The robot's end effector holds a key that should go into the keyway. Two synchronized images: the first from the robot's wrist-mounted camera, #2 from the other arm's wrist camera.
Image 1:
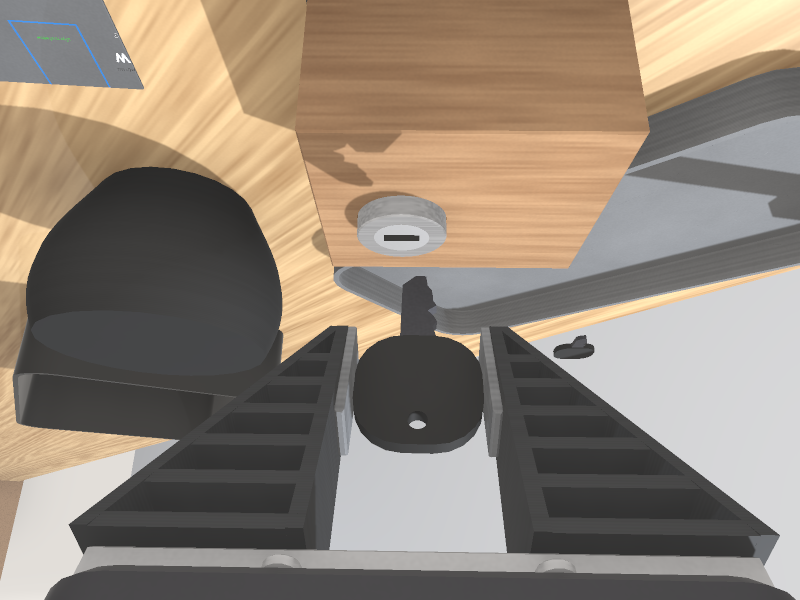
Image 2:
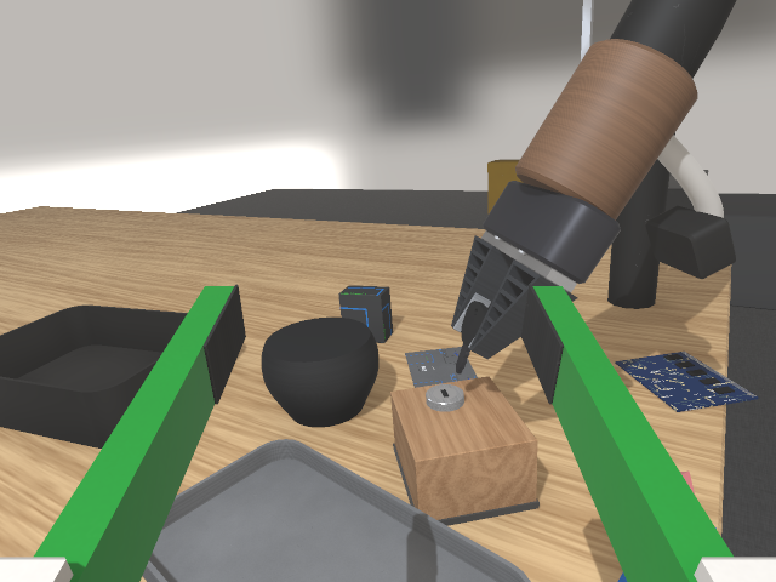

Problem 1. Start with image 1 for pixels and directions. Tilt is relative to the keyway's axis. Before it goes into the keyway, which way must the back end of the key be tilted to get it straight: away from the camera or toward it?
The back end must be tilted 20.4° away from the camera.
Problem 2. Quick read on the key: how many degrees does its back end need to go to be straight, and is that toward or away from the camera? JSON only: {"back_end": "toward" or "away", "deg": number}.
{"back_end": "away", "deg": 20.4}
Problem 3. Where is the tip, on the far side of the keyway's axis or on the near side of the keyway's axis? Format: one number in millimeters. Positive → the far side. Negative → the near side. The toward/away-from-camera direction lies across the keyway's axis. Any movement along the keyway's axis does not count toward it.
-7.8
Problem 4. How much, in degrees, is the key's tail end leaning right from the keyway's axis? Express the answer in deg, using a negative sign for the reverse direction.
-1.2
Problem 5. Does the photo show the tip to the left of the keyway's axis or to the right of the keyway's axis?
right
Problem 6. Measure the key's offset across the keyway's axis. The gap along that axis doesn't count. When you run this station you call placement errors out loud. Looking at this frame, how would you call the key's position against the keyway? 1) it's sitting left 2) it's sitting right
2
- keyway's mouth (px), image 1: (401, 237)
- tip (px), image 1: (420, 279)
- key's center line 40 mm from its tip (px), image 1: (417, 426)
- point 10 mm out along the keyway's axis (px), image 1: (401, 272)
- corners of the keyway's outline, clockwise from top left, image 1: (383, 234), (419, 235), (419, 241), (384, 240)
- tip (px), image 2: (458, 373)
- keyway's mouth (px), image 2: (444, 393)
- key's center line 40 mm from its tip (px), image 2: (478, 311)
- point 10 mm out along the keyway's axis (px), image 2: (444, 379)
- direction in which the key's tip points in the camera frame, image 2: [-0.26, 0.93, 0.25]
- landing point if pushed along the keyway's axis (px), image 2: (459, 395)
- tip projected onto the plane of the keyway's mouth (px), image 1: (420, 223)
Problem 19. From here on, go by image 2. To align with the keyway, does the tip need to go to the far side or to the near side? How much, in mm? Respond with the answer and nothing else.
far side, 2.7 mm
